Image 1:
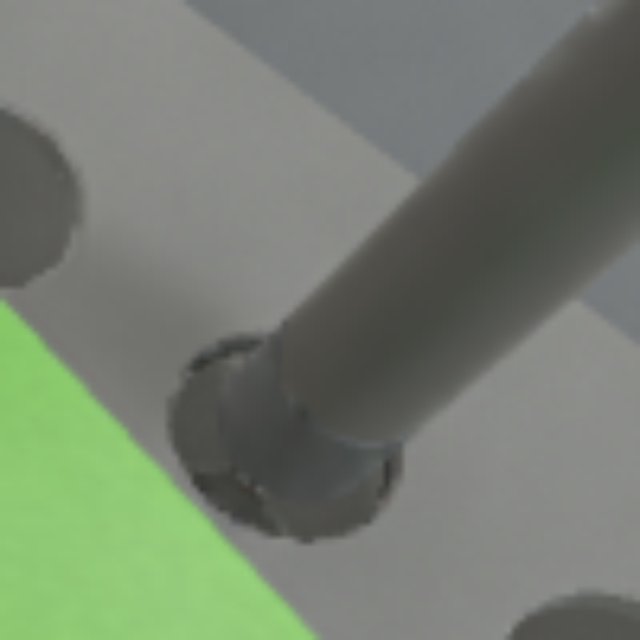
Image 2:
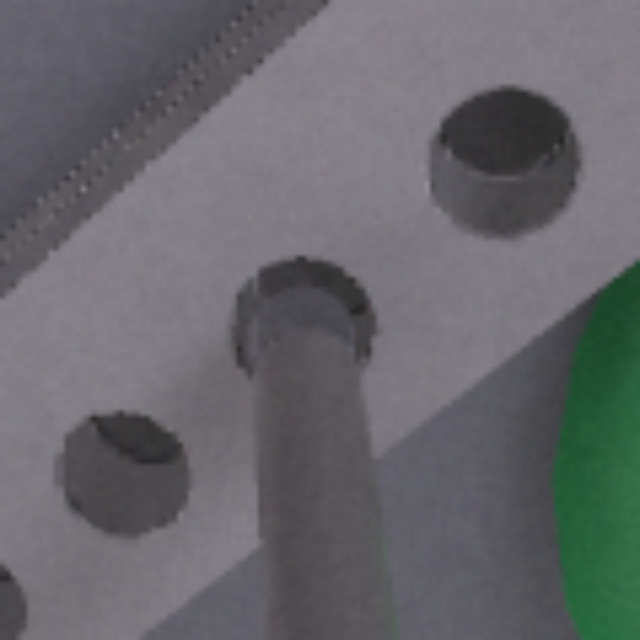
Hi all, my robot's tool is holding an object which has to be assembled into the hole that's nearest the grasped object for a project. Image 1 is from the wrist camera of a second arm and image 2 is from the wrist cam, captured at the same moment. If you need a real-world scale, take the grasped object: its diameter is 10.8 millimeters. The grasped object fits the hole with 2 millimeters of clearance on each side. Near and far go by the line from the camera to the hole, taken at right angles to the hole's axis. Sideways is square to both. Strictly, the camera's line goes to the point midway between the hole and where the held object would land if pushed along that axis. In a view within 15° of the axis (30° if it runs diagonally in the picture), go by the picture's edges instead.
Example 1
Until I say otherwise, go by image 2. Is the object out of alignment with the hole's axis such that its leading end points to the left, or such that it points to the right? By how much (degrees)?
Left, 7°
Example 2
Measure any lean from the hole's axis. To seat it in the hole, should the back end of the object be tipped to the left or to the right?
left
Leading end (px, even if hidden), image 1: (292, 429)
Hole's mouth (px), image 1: (285, 435)
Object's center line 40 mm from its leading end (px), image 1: (551, 188)
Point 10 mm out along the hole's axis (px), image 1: (339, 365)
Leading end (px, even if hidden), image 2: (302, 333)
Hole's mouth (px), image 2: (302, 330)
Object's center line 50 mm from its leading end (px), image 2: (324, 562)
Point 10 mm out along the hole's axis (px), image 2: (294, 369)
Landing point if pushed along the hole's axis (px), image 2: (302, 329)
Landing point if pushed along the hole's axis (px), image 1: (287, 435)
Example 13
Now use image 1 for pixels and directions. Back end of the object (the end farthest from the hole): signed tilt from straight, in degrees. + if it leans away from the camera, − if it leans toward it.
-5°
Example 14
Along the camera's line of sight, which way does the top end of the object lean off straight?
Toward the camera
